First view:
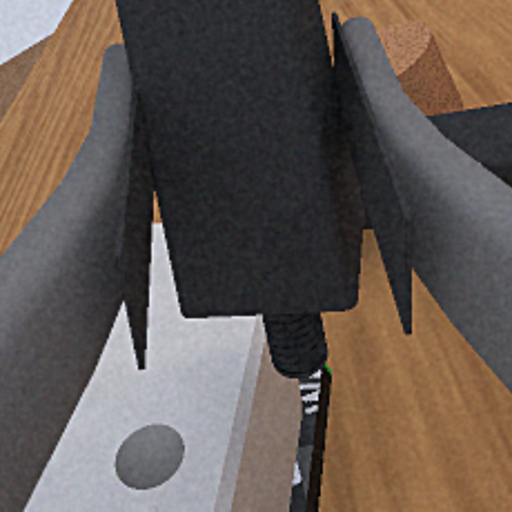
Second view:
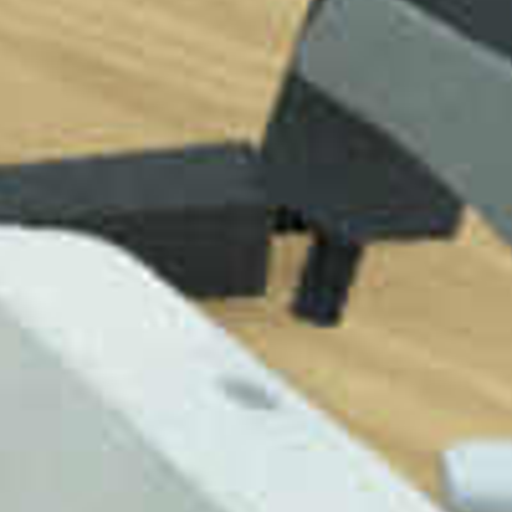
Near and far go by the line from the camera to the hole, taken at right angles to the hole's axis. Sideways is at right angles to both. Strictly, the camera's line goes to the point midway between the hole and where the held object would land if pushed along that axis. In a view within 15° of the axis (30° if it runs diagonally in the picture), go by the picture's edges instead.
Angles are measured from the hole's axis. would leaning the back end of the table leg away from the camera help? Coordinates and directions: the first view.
no
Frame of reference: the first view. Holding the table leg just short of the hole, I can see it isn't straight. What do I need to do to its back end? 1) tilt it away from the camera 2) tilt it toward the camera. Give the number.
2
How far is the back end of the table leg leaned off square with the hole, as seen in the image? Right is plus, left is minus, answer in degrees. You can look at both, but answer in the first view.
-2°
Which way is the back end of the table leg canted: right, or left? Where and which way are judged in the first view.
It's canted left.
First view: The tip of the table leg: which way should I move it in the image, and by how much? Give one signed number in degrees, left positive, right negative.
2°
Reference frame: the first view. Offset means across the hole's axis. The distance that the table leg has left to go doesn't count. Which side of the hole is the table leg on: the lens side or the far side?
the far side
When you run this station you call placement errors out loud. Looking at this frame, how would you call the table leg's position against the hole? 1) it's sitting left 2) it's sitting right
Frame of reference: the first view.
2
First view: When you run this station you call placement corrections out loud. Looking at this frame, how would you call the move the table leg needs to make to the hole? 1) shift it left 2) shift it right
1
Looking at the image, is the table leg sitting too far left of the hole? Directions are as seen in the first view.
No
